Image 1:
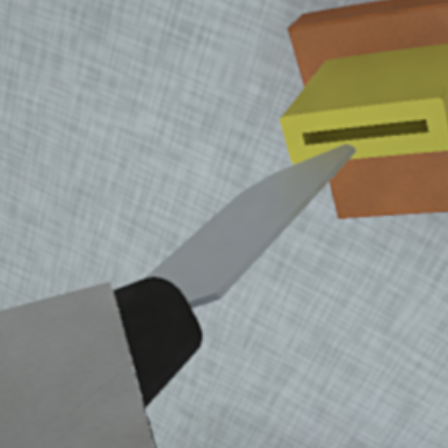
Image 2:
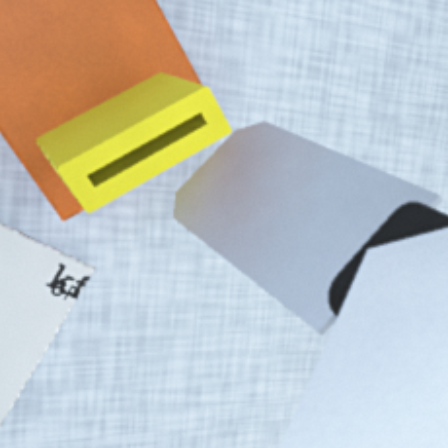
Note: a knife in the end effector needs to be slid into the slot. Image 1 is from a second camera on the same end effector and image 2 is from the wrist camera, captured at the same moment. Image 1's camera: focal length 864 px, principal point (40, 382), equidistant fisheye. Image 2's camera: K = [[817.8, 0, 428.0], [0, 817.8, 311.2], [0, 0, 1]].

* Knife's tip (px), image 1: (309, 159)
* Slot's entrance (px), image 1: (364, 132)
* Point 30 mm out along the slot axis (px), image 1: (332, 189)
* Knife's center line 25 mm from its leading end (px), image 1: (263, 204)
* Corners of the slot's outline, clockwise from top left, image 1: (301, 133), (426, 119), (429, 132), (305, 145)
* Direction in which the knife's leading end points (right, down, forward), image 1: [0.57, -0.52, 0.64]
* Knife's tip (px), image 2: (206, 161)
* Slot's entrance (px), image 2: (148, 149)
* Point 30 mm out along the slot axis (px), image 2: (182, 172)
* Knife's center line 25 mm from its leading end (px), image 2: (255, 190)
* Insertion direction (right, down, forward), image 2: [-0.50, -0.31, 0.81]
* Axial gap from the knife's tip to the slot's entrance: 21 mm
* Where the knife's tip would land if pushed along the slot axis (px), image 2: (180, 146)
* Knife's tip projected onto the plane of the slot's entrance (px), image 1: (333, 122)
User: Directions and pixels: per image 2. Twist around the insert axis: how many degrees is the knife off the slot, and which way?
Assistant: 16°, counterclockwise
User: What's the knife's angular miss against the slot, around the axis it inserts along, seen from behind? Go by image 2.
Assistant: 16 degrees counterclockwise
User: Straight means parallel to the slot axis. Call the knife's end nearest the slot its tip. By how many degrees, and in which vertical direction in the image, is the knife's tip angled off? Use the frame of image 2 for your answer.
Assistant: 3° up
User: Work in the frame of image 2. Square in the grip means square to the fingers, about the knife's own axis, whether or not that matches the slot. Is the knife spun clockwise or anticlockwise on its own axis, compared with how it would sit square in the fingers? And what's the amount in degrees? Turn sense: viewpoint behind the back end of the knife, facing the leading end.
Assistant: Anticlockwise, 20 degrees
